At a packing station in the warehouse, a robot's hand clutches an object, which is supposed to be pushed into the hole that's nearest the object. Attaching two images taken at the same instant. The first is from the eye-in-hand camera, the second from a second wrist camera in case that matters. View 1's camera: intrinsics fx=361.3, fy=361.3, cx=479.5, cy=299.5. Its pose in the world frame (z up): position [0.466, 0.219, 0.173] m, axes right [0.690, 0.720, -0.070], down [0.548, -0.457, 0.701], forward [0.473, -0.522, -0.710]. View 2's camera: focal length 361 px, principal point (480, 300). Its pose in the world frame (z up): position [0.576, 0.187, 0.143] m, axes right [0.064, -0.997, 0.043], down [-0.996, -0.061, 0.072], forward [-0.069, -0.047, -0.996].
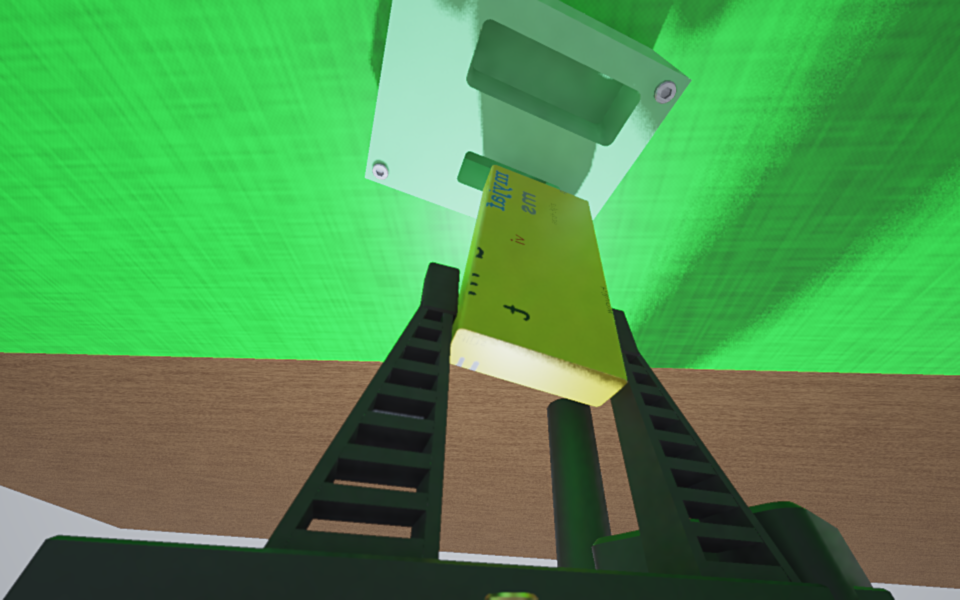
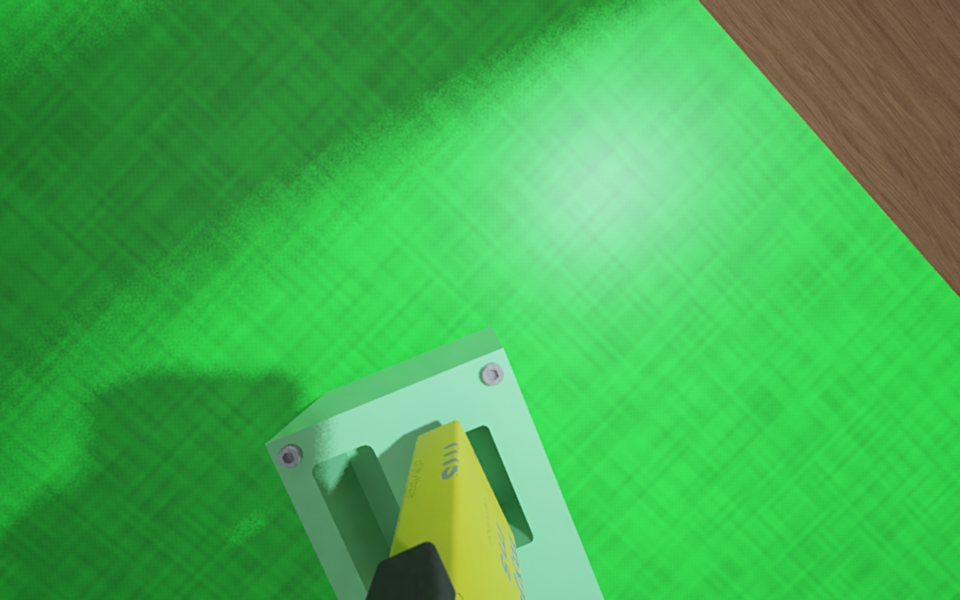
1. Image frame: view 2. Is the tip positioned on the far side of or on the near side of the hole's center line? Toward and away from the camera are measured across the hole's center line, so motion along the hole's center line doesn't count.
near side

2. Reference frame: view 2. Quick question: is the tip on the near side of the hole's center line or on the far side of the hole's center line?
near side

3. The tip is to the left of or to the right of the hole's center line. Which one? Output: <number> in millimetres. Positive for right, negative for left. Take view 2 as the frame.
-6.5

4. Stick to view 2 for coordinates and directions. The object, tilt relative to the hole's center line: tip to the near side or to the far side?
near side

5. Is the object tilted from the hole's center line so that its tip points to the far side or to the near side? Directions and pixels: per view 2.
near side

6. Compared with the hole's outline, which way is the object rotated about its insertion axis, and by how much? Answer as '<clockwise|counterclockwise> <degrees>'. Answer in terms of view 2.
counterclockwise 2

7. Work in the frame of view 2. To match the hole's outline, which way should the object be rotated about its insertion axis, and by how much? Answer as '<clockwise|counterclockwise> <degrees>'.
clockwise 2
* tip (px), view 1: (535, 197)
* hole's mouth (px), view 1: (508, 184)
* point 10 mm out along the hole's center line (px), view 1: (508, 197)
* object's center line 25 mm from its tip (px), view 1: (535, 236)
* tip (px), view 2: (466, 489)
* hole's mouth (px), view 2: (490, 491)
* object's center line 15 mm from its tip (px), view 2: (467, 533)
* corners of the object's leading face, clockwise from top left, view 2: (415, 437), (458, 418), (515, 539), (474, 557)
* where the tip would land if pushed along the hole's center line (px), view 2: (466, 468)
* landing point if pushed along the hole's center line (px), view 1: (534, 184)
